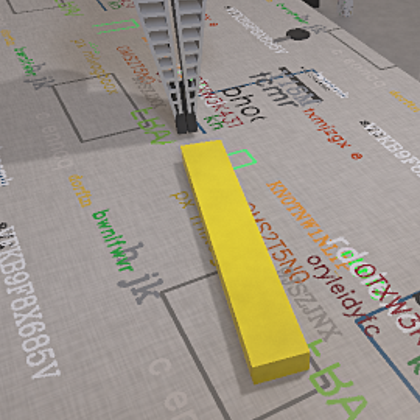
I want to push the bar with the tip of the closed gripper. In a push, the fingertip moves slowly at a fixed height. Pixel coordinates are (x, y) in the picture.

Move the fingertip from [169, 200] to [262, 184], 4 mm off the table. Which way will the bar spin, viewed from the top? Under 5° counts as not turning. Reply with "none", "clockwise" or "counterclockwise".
clockwise
